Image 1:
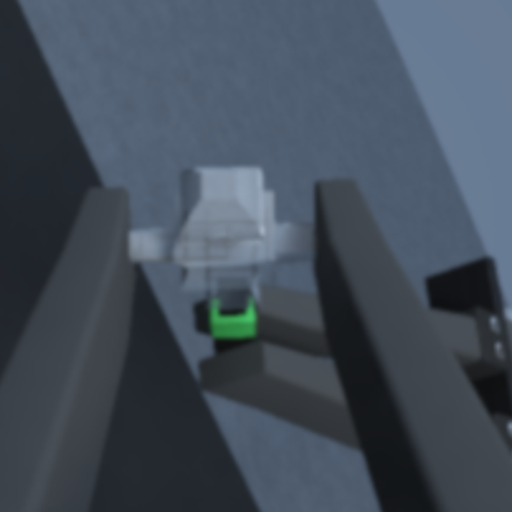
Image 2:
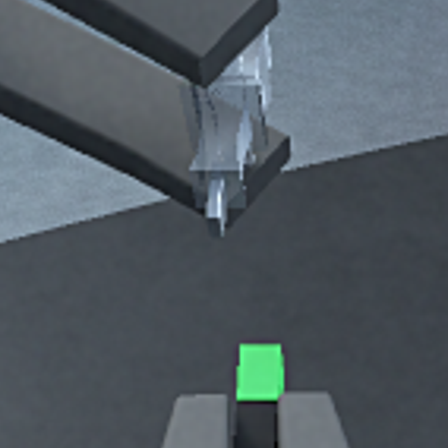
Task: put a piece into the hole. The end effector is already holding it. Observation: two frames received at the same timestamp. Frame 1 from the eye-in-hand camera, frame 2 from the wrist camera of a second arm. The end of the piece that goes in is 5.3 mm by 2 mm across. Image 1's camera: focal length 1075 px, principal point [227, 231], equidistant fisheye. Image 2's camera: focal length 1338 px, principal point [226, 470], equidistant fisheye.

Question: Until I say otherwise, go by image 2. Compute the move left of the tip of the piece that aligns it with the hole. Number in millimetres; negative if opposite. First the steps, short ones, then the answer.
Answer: Tip at [214, 228], hole at [262, 360]
Gap along the axis ≈ 20.9 mm
Pushed straight in, it lands at [204, 357]
Its miss has a component of 58.5 px left
Scale that way ≈ 7.33 px/mm
Offset = 58.5 / 7.33 = 8.0 mm
So: -8.0
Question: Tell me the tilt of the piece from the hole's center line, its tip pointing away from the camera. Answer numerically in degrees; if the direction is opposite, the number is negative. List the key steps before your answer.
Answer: Tip at [214, 228]
30 mm back along its center line: [229, 72]
If it were straight, that would be at [228, 66]
The difference has a component of 5.7 px farther from the camera
At about 3.97 px/mm, that's 5.7 / 3.97 = 1.4 mm
Its rear end leans asin(1.4 / 30) = 3° that way, so its tip points closer to the camera
So: -3
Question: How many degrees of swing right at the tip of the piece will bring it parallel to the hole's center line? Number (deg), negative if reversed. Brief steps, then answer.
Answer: Tip at [214, 228]
30 mm back along its center line: [229, 72]
If it were straight, that would be at [228, 66]
The difference has a component of 1.6 px right
At about 6.43 px/mm, that's 1.6 / 6.43 = 0.2 mm
Its rear end leans asin(0.2 / 30) = 0° that way
So: 0
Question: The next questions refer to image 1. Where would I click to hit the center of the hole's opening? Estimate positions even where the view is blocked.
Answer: [232, 310]
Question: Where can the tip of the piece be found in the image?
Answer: [235, 304]
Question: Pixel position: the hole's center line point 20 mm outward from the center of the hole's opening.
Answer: [231, 267]
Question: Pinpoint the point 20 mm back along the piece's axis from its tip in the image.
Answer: [228, 256]
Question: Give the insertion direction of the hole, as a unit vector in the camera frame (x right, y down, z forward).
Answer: [0.01, 0.46, 0.89]
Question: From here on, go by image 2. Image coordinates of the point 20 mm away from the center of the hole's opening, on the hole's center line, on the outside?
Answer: [269, 235]
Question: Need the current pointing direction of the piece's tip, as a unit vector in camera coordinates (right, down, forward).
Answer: [-0.07, 0.91, -0.41]
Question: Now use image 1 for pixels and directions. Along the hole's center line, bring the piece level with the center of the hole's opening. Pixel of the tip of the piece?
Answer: [235, 346]
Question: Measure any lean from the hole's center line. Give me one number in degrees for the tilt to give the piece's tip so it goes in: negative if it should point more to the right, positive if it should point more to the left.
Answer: +3°
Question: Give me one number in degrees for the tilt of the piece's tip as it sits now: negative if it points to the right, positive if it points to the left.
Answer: -3°
